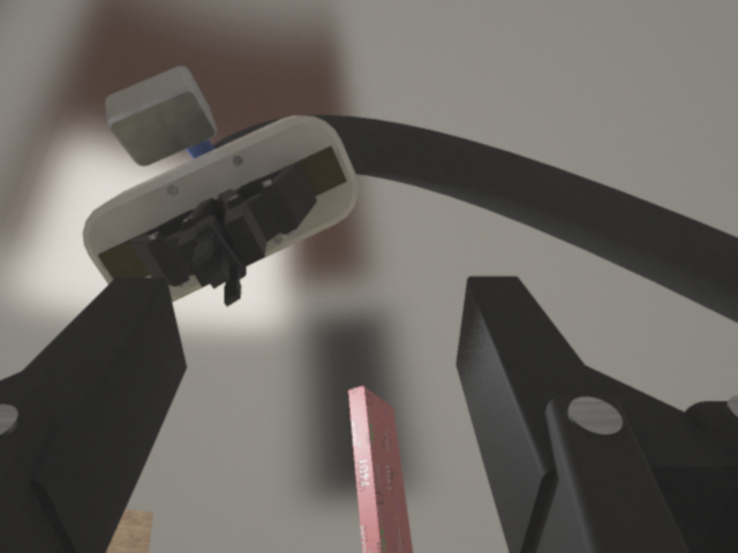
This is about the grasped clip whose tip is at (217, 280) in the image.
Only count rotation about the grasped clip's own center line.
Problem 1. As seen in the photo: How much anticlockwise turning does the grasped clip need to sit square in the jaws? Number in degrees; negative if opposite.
-6

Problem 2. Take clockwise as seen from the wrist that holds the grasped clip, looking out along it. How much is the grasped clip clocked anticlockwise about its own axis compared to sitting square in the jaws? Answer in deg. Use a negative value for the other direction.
-6
